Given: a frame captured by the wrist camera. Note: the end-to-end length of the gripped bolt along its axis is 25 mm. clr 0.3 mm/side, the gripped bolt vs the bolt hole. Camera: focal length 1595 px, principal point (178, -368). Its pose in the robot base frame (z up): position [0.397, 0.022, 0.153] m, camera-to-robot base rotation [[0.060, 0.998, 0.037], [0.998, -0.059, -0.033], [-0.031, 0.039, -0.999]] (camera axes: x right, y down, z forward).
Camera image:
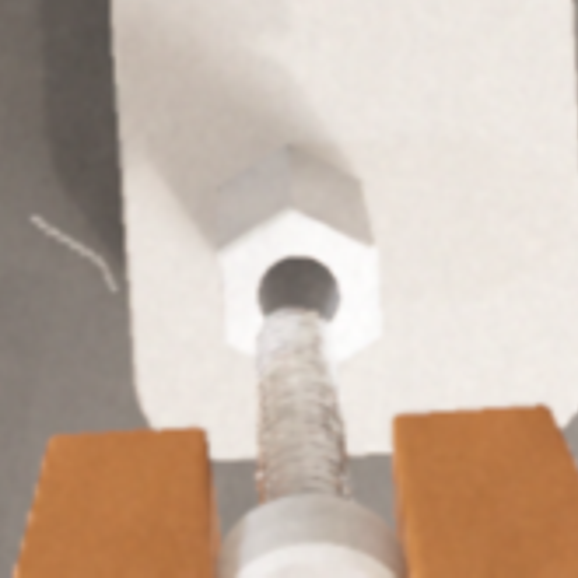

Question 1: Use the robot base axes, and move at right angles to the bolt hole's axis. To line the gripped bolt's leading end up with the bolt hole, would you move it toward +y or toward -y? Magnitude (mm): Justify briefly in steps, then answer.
Move to the right ≈ 0.7 mm, along [-0.03, 1.00, 0.00]
Move away from the viewer ≈ 0.2 mm, along [1.00, 0.03, 0.00]
y: 0.7 × 1.0 + 0.2 × 0.03 = 0.7 mm
Final answer: +y, 0.7 mm
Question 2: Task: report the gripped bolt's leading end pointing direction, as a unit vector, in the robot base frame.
[-0.20, 0.00, -0.98]
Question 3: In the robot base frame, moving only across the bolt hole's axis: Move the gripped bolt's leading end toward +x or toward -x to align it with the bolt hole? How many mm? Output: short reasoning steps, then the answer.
Move to the right ≈ 0.7 mm, along [-0.03, 1.00, 0.00]
Move away from the viewer ≈ 0.2 mm, along [1.00, 0.03, 0.00]
x: 0.7 × -0.03 + 0.2 × 1.0 = 0.2 mm
Final answer: +x, 0.2 mm
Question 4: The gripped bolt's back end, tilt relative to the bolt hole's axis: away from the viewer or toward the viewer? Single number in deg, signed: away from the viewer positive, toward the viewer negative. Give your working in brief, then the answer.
If it were straight, the gripped bolt would be seen about 26° from end-on
It's seen about 38° from end-on
Its back end leans 38 - 26 = 12° away from the viewer, so its leading end points toward the viewer
Final answer: 12
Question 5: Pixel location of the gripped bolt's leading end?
(293, 341)
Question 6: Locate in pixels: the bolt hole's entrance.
(299, 296)
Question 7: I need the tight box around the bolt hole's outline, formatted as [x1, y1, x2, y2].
[255, 253, 342, 338]
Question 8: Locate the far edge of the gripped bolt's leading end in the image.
(297, 376)
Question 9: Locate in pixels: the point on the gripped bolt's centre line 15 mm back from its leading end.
(305, 501)
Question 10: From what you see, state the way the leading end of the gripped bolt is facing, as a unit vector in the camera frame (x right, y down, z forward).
[0.02, -0.23, 0.97]
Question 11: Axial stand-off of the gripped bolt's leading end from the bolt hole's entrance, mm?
7.6 mm
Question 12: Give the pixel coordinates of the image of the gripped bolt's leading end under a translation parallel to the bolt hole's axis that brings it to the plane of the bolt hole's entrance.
(289, 294)
